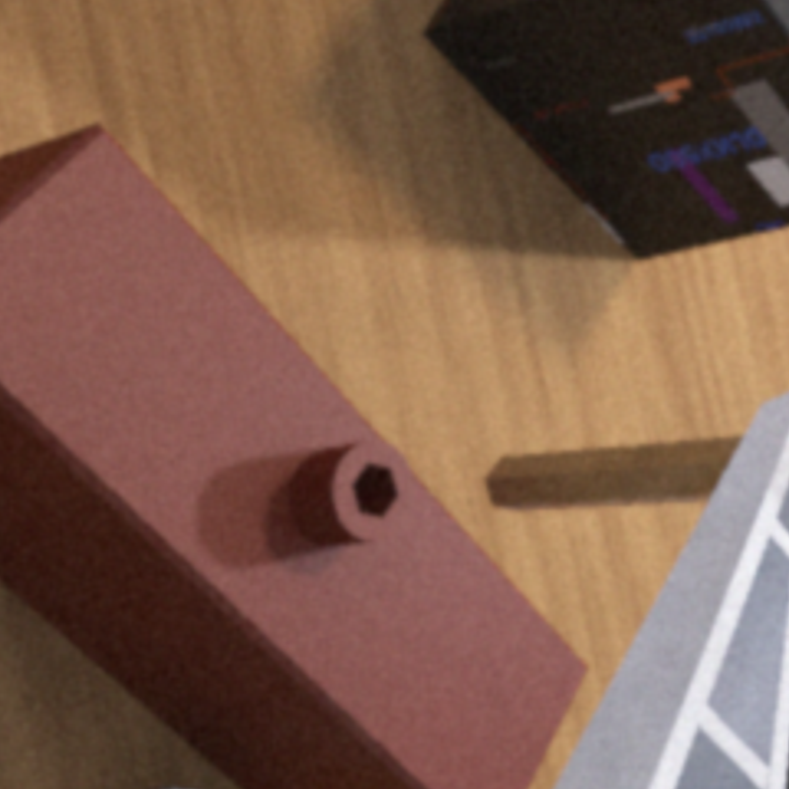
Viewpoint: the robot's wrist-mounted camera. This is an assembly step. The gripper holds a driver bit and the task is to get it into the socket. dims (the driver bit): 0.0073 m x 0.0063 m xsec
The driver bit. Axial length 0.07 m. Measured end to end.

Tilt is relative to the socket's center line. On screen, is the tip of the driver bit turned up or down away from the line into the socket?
up

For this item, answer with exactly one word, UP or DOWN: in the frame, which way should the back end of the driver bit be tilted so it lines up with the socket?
UP

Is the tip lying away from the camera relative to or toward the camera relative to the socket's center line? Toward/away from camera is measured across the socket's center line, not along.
toward

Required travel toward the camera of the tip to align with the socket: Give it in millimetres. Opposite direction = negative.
-2

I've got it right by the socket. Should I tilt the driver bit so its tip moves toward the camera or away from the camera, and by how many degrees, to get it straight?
Tip toward the camera, 10°

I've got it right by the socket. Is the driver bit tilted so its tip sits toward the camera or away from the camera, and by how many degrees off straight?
Tip away from the camera, 10°
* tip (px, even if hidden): [506, 483]
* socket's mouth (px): [375, 490]
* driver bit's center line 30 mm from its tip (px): [664, 473]
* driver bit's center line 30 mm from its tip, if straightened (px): [695, 455]
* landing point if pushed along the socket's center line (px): [366, 505]
